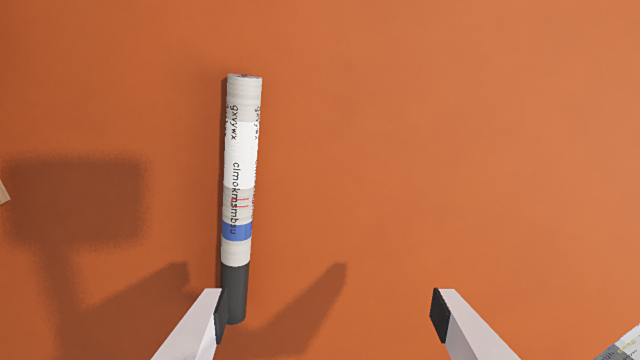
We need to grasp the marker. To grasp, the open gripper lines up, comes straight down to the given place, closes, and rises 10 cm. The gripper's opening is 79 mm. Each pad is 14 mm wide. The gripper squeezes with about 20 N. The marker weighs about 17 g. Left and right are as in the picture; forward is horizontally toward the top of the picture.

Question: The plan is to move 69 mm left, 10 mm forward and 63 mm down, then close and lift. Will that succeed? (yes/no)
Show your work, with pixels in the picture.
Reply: Open fingertips: [119, 209] and [269, 211]
Their height above the table: 8 mm
Way in: clear.
The fingers overlap it by 8 mm from their tips.
Width at the pads: 15 mm
Once gripped, the pads press on it head-on.
Weight: about 17 g
Center of mass: [237, 210], 0 mm horizontally from the middle of where it's gripped
The pads can hold that.
Answer: yes
